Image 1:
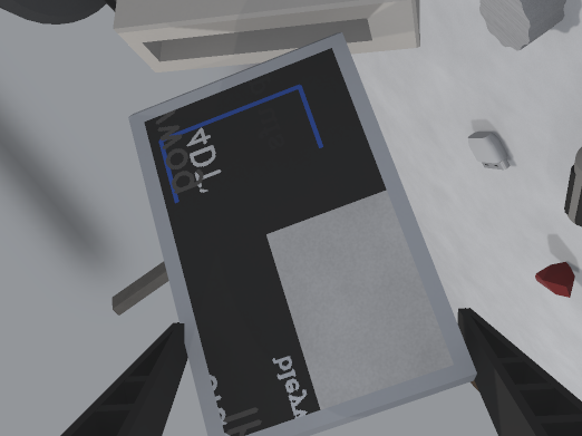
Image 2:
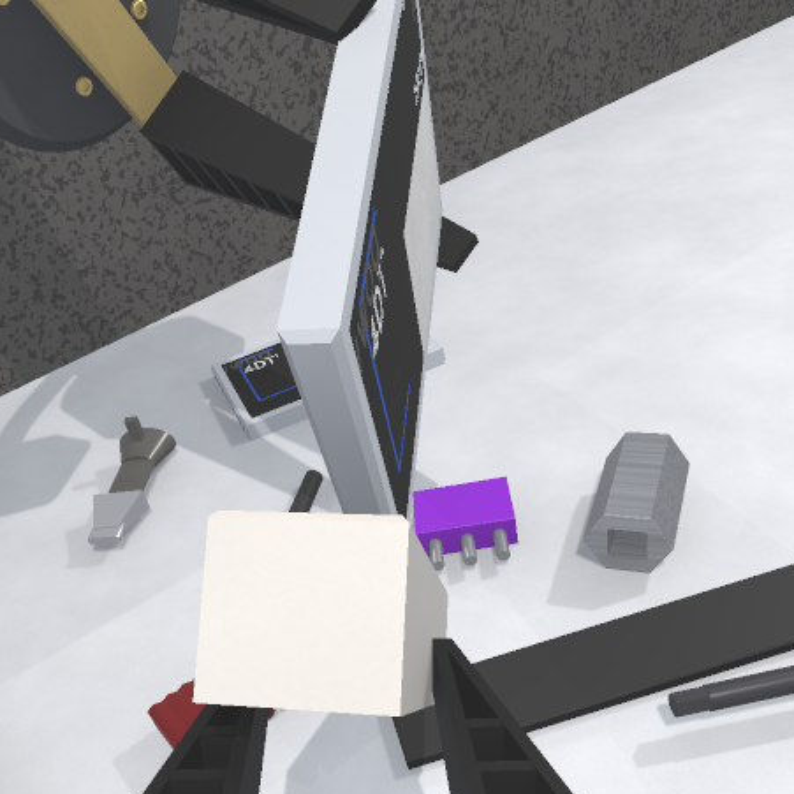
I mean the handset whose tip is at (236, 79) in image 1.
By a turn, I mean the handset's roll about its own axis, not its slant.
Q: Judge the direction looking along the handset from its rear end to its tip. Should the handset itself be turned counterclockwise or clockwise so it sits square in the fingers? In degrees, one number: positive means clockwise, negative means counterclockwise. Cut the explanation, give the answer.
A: 9
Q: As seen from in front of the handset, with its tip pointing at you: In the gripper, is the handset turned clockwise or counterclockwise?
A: Clockwise
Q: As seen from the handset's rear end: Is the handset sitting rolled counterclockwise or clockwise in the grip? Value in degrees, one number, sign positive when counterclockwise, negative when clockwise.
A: 9
